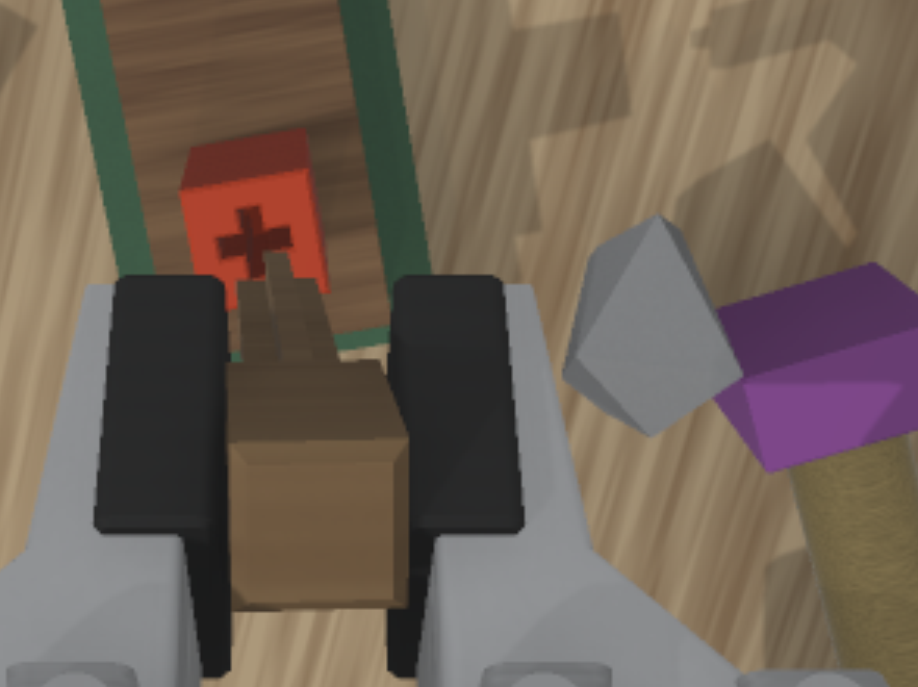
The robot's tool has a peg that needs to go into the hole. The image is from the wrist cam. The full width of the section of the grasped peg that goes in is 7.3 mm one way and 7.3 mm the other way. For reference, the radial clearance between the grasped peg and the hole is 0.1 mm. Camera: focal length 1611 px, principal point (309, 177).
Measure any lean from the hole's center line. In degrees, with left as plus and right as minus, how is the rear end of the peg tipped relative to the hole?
-3°
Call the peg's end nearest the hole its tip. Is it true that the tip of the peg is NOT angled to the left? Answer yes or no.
no
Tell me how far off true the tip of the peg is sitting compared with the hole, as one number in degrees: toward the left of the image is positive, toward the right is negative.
3°
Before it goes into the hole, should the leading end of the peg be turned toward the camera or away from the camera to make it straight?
toward
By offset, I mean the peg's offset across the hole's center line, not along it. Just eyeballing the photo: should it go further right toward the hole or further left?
It should go further left.
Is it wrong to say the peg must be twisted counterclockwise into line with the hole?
No
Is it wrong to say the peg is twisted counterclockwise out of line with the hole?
Yes
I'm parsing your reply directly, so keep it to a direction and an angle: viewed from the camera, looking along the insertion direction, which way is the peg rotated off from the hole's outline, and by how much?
clockwise 10°
